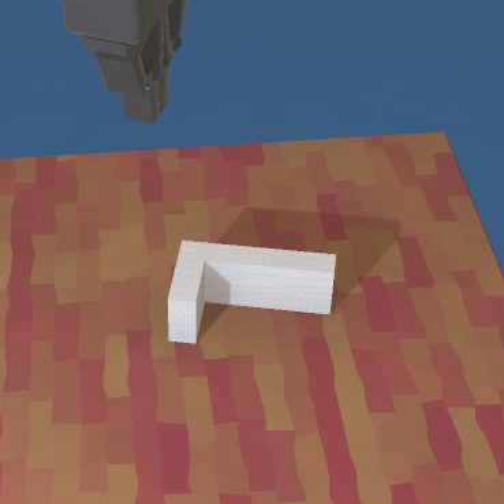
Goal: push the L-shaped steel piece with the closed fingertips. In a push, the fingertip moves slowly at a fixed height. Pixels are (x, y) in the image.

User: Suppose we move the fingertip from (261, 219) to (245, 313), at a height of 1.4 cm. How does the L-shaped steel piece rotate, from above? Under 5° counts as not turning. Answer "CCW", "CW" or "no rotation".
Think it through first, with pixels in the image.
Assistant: In the image, it goes mostly down.
The center of mass is at (236, 283).
The push's line passes right of the center of mass.
Pushing down, right of the center of mass, turns it clockwise.
Answer: CW
